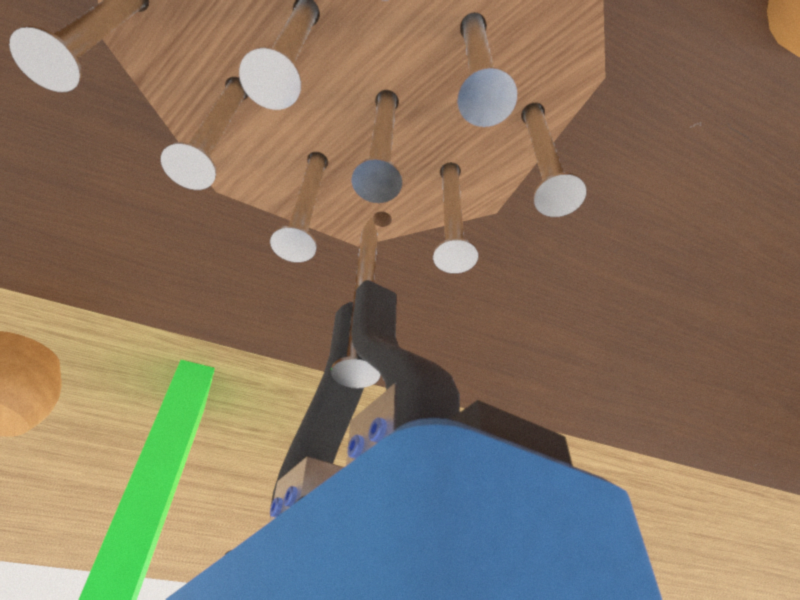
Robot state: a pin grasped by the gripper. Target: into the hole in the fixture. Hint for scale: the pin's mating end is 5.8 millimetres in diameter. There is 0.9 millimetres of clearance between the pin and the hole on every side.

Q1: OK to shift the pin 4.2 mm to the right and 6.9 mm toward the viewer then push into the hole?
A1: No. That move goes the wrong way. Shift the pin 4.2 mm to the right and 6.9 mm away from the viewer. Then push it straight in.
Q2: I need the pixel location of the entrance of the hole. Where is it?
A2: (382, 219)
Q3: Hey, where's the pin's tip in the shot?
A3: (371, 218)
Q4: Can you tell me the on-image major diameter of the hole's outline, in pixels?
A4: 20 px
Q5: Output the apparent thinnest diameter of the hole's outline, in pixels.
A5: 15 px
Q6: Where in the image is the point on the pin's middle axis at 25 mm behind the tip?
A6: (366, 264)
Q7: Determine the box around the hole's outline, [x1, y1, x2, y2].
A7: [372, 211, 391, 226]
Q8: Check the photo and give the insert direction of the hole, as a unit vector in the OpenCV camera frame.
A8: [0.02, -0.73, 0.68]
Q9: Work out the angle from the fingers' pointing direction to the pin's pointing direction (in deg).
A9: 0.6°
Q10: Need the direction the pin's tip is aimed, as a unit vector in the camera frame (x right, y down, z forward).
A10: [0.00, -0.72, 0.70]
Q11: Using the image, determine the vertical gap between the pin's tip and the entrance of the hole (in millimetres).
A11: 9.1 mm
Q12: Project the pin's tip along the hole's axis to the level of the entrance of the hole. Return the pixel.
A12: (372, 203)
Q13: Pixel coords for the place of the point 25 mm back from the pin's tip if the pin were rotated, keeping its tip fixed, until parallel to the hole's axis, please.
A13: (365, 266)
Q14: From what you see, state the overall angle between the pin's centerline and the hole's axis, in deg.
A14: 1.9°
